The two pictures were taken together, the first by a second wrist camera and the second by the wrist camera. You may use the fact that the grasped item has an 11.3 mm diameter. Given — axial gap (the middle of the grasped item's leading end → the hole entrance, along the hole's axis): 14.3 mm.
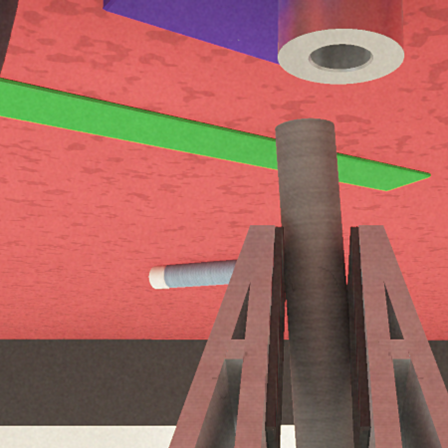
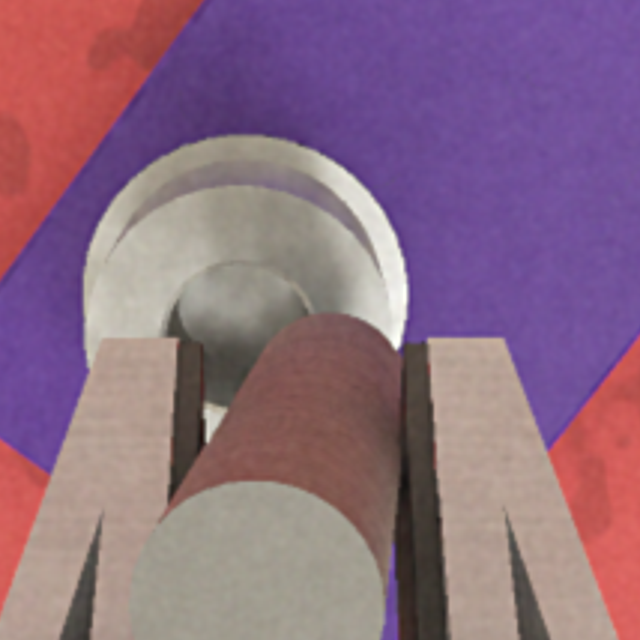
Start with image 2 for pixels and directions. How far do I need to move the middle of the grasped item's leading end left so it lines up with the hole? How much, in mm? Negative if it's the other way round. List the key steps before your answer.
Leading end at x=330, y=389, hole at x=239, y=339
Gap along the axis ≈ 14.3 mm
Pushed straight in, it lands at x=327, y=351
Its miss has a component of 87.8 px right
Scale that way ≈ 12.62 px/mm
Offset = 87.8 / 12.62 = 7.0 mm
Answer: 7.0

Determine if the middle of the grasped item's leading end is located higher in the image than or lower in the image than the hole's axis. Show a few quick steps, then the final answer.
Leading end at x=330, y=389, hole at x=239, y=339
Gap along the axis ≈ 14.3 mm
Pushed straight in, it lands at x=327, y=351
Its miss has a component of 12.4 px down in the image
Scale that way ≈ 12.39 px/mm
Offset = 12.4 / 12.39 = 1.0 mm
Answer: Lower

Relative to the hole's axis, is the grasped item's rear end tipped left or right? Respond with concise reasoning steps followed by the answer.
Leading end at x=330, y=389
50 mm back along its center line: x=279, y=537
If it were straight, that would be at x=348, y=595
The difference has a component of 68.9 px left
At about 19.79 px/mm, that's 68.9 / 19.79 = 3.5 mm
Its rear end leans asin(3.5 / 50) = 4° that way, so its leading end points right
Answer: Left

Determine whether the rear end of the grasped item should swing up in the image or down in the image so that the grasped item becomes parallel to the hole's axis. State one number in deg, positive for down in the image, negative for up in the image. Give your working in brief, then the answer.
Leading end at x=330, y=389
50 mm back along its center line: x=279, y=537
If it were straight, that would be at x=348, y=595
The difference has a component of 56.8 px up in the image
At about 19.03 px/mm, that's 56.8 / 19.03 = 3.0 mm
Its rear end leans asin(3.0 / 50) = 3° that way, so its leading end points down in the image
Answer: 3
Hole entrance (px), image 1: x=340, y=58
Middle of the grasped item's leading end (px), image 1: x=304, y=127
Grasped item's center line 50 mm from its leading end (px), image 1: x=323, y=396
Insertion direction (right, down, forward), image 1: [0.00, -0.98, 0.19]
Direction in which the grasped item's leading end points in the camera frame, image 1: [-0.07, -0.99, 0.14]
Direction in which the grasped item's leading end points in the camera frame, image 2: [0.07, -0.15, 0.99]
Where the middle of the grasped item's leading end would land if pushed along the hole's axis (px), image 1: x=304, y=56
